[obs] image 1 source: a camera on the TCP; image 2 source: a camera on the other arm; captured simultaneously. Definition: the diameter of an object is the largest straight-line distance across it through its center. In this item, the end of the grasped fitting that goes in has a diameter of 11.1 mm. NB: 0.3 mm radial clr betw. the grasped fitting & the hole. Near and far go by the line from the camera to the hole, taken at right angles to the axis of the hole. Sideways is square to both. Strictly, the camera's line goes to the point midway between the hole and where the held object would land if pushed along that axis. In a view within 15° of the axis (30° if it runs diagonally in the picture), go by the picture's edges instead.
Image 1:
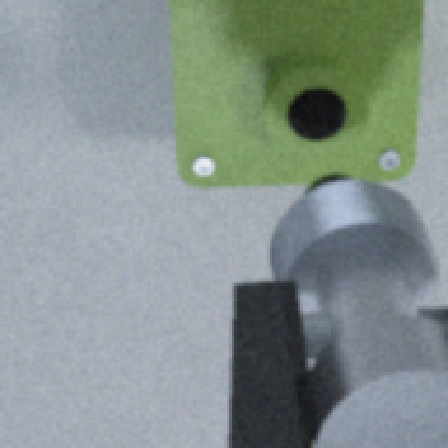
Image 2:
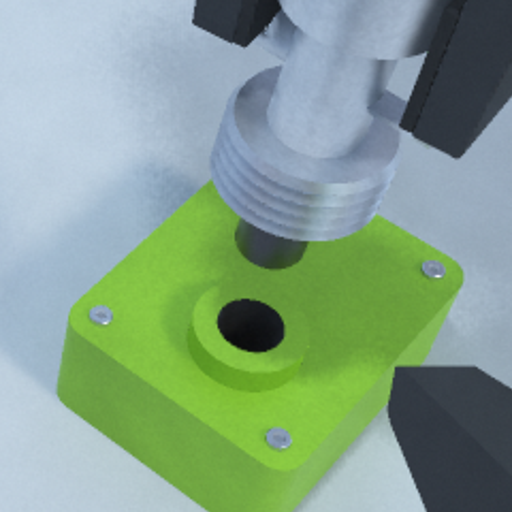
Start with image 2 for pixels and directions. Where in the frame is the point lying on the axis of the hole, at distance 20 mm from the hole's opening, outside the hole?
[275, 251]

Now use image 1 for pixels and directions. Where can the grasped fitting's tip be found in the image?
[333, 200]

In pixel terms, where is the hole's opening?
[317, 114]

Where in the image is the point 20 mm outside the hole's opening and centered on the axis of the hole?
[328, 161]

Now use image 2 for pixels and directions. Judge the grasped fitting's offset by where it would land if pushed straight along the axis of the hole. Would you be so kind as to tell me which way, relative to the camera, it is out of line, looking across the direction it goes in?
Toward the camera

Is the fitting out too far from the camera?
No

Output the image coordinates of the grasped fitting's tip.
[269, 243]

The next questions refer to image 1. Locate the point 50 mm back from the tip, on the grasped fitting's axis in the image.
[387, 376]

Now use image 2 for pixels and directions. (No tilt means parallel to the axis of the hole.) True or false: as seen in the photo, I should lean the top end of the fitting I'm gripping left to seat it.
True

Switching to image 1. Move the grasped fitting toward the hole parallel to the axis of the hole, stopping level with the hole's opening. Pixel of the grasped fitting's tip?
[317, 135]

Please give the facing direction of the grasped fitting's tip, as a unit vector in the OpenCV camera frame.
[-0.07, -0.52, 0.85]

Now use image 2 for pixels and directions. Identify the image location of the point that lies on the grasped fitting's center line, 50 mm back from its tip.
[360, 9]

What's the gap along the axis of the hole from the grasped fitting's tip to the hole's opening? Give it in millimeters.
26.2 mm

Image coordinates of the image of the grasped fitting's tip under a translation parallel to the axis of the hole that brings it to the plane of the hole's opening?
[237, 341]

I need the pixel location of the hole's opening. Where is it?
[251, 325]
